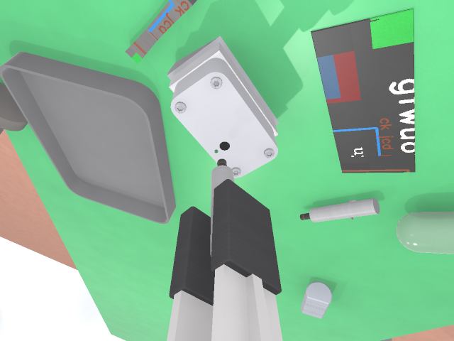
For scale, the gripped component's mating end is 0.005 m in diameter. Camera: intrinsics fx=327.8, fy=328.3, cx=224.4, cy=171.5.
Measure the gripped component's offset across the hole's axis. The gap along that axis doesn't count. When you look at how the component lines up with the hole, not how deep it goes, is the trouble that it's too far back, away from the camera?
Yes
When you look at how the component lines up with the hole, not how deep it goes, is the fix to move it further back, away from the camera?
No
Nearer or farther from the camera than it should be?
farther
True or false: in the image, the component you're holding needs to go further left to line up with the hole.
False
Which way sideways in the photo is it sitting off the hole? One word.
left
